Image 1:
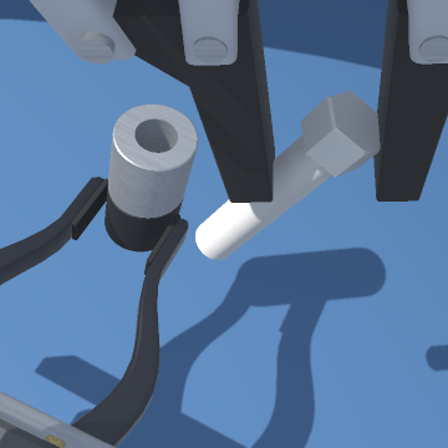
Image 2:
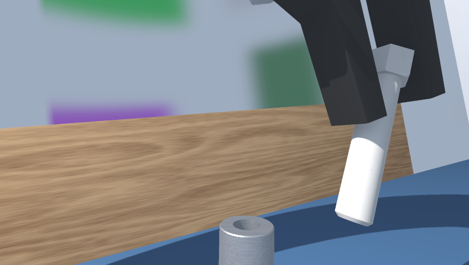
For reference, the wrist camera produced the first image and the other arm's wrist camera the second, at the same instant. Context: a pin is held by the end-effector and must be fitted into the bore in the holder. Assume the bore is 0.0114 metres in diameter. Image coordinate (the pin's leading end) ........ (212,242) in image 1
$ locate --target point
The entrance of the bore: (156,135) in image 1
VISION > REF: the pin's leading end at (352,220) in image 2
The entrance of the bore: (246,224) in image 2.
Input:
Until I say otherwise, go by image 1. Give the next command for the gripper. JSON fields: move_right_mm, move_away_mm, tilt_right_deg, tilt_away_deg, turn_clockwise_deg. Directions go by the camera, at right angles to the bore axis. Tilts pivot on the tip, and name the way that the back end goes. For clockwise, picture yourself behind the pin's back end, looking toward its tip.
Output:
{"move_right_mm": -19.6, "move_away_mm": 34.9, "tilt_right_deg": -19, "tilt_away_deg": -3, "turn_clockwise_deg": 0}
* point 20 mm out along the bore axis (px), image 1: (165,87)
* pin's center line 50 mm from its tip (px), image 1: (348,129)
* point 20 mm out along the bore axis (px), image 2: (247,175)
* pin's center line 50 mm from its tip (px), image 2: (386,64)
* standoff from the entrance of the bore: 12.4 mm
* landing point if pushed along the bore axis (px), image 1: (203,265)
